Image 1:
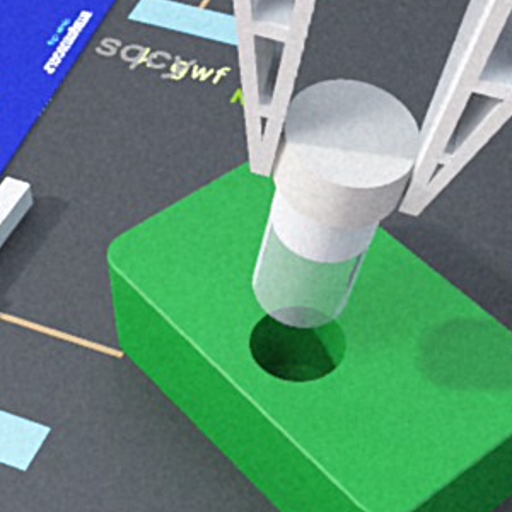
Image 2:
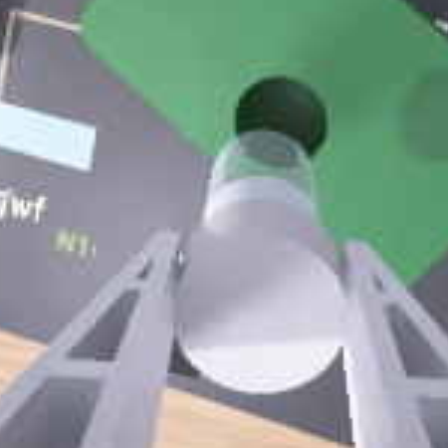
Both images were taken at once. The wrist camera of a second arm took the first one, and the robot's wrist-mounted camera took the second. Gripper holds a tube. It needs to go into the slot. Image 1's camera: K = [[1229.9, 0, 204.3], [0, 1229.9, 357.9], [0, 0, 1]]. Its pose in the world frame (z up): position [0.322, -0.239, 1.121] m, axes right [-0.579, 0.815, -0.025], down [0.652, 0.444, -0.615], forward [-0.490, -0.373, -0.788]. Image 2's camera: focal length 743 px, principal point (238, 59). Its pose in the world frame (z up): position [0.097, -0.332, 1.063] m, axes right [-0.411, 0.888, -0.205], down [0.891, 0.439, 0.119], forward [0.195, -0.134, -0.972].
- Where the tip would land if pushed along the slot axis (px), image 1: (295, 362)
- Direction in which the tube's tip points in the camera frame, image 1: [-0.12, 0.49, 0.86]
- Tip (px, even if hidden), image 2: (262, 175)
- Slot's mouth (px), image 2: (280, 123)
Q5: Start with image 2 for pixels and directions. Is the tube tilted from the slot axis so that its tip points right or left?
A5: Left
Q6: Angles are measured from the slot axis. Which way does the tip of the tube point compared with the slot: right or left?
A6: Left
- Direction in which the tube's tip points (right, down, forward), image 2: [0.04, -0.23, 0.97]
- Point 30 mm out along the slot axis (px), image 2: (260, 149)
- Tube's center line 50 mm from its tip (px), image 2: (259, 290)
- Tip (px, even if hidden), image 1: (299, 288)
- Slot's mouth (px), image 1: (297, 343)
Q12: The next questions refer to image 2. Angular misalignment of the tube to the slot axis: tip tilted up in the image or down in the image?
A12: Up
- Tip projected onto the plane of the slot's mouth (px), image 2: (281, 146)
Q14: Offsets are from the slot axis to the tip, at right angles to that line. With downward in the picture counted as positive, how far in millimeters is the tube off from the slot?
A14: +6.5 mm
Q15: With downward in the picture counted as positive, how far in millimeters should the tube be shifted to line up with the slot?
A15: -6.5 mm
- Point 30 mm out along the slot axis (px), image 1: (301, 266)
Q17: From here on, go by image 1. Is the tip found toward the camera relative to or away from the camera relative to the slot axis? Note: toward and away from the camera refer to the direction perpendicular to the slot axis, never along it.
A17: Toward
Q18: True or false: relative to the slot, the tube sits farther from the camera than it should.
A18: False
